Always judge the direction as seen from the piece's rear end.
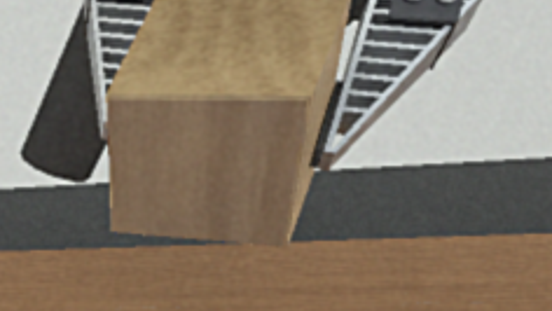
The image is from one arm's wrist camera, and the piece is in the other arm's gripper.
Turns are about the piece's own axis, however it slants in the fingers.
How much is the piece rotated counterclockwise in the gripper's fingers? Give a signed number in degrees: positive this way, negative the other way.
-10
